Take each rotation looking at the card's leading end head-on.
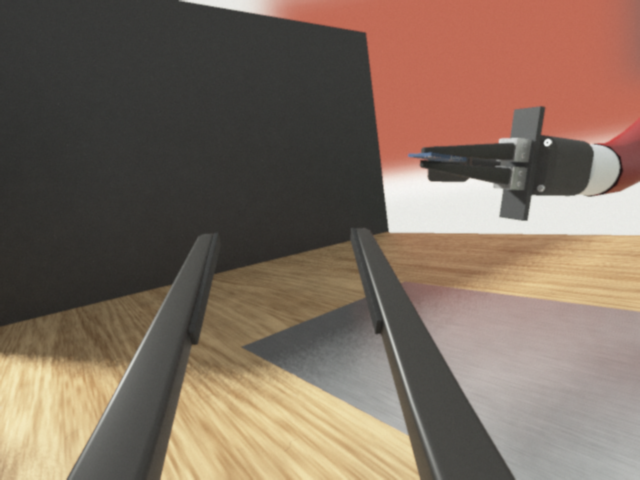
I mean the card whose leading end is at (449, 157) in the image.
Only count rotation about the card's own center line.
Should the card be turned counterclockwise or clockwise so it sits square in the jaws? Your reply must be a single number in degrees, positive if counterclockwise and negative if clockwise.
4
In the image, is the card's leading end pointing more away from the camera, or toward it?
Toward
